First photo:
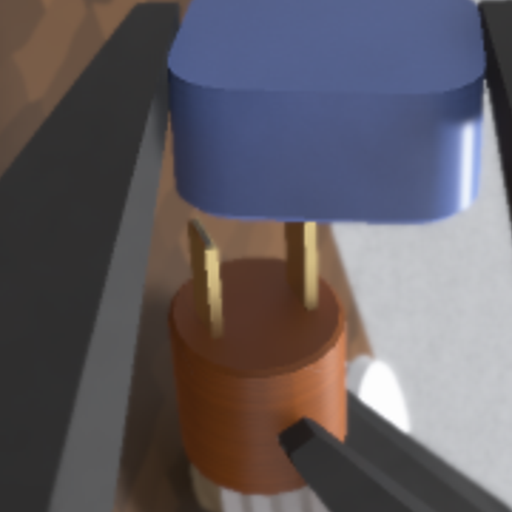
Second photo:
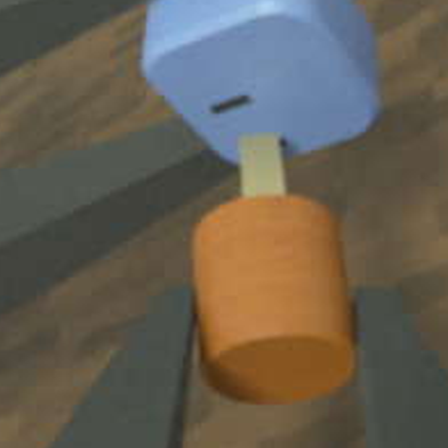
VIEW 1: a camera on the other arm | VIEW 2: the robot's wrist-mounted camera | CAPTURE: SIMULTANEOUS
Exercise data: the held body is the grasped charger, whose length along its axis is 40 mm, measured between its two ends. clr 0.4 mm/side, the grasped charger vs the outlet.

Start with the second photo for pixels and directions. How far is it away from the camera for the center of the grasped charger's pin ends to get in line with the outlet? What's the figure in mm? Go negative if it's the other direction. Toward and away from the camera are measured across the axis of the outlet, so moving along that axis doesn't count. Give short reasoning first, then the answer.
The second photo: leading end at [258, 161], outlet at [250, 126]
The first photo: leading end at [251, 218], outlet at [279, 183]
Let g be the gap along the axis, d the offset away from the second photo's camera, and s the offset to the right in the second photo
s ≈ 1.6 mm
In the second photo it looks 5.8 mm out along the axis: 0.77 g + 0.63 d = 5.8
In the first photo it looks -3.5 mm across the axis (right is positive): -0.91 d - 0.41 s = -3.5
Solving: g = 5.0 mm, d = 3.1 mm
Answer: -3.1
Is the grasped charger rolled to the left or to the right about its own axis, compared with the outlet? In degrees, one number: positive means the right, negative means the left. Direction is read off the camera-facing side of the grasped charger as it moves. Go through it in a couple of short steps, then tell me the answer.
Across its leading end, its midline runs from [239, 162] to [277, 159]
Matched to the outlet, that would run from [242, 168] to [275, 154]
So it's rolled about 29° to the right
Answer: 29
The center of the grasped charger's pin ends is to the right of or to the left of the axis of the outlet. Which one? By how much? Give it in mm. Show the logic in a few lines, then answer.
Leading end at [258, 161], outlet at [250, 126]
Gap along the axis ≈ 4.9 mm
Pushed straight in, it lands at [259, 138]
Its miss has a component of 9.5 px to the right
Scale that way ≈ 5.94 px/mm
Offset = 9.5 / 5.94 = 1.6 mm
Answer: Right, 1.6 mm
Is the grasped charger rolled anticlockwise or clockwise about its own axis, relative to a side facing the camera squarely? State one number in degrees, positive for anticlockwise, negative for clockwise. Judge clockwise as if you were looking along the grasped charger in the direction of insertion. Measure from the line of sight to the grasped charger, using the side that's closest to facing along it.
-3
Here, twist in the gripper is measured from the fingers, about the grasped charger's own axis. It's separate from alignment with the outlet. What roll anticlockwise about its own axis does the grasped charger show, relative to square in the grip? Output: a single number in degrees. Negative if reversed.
0
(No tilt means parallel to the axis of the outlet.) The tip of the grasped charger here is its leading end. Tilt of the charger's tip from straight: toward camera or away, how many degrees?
Away, 3°
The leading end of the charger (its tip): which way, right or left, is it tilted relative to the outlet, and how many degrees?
Left, 6°
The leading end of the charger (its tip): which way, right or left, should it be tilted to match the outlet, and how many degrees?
Right, 6°
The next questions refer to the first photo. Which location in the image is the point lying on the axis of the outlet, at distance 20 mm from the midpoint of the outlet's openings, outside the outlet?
[282, 317]
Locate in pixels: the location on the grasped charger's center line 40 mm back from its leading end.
[263, 436]
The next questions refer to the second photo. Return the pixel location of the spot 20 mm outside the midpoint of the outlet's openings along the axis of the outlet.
[247, 225]
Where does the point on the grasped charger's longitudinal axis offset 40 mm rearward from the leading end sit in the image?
[280, 371]
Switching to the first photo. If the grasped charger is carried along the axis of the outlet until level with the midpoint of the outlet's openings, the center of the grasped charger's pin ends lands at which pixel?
[250, 183]
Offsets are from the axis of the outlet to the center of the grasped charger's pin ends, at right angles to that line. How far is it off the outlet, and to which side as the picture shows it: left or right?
3.5 mm to the left
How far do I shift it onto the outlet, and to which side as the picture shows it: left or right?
3.5 mm to the right
